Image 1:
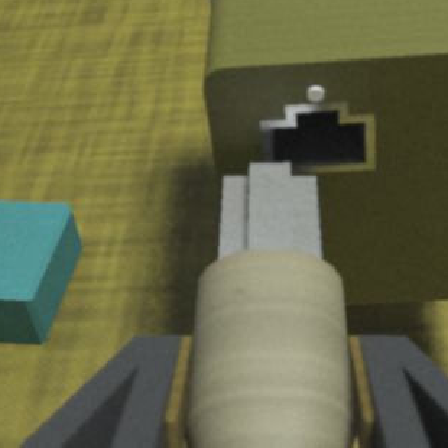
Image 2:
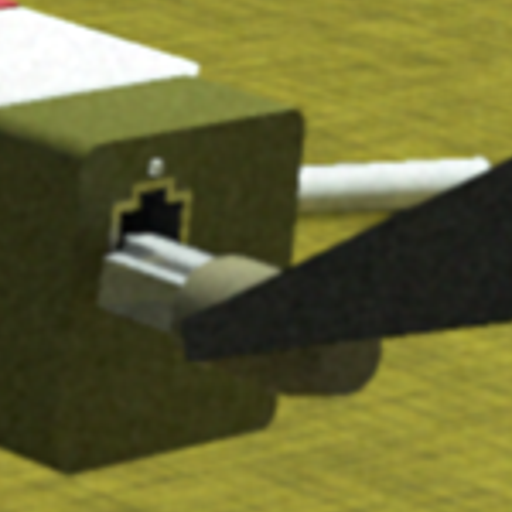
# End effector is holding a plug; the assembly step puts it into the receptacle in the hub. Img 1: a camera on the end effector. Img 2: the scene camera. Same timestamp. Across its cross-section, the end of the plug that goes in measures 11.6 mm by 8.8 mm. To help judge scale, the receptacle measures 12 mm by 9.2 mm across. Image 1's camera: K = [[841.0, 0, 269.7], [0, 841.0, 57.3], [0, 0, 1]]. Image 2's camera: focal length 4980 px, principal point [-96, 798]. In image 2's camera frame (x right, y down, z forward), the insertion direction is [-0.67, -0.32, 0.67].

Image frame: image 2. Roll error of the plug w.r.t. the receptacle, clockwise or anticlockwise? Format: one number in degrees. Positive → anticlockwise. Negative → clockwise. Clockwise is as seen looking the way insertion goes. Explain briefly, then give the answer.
Across its tip, its midline runs from [126, 310] to [135, 244]
Matched to the receptacle, that would run from [127, 309] to [133, 244]
So it's rolled about 5° clockwise
Answer: -5
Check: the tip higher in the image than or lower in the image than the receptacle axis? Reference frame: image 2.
lower
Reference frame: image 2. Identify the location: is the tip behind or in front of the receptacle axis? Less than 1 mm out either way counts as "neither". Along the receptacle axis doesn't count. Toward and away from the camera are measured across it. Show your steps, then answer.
Image 2: tip at [130, 277], receptacle at [149, 231]
Image 1: tip at [269, 193], receptacle at [318, 145]
Let g be the gap along the axis, d the offset away from image 2's camera, and s the offset downward in image 2
s ≈ 6.4 mm
In image 2 it looks -0.3 mm out along the axis: 0.75 g + 0.66 d = -0.3
In image 1 it looks -6.7 mm across the axis (right is positive): 0.93 d - 0.38 s = -6.7
Solving: g = 3.6 mm, d = -4.6 mm
Answer: in front
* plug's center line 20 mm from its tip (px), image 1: [270, 324]
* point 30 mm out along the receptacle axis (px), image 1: [333, 345]
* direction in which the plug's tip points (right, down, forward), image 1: [0.00, -0.58, 0.82]
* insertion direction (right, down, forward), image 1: [0.00, -0.58, 0.82]
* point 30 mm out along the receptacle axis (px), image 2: [316, 290]
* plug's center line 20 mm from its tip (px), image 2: [241, 317]
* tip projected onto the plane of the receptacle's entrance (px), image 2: [110, 270]
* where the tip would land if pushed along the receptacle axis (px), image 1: [269, 173]
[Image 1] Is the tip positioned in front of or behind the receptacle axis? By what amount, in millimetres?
behind, 4.5 mm
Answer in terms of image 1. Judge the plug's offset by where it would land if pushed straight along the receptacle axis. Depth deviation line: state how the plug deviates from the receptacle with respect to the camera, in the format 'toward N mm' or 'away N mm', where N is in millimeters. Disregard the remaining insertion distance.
away 4.5 mm
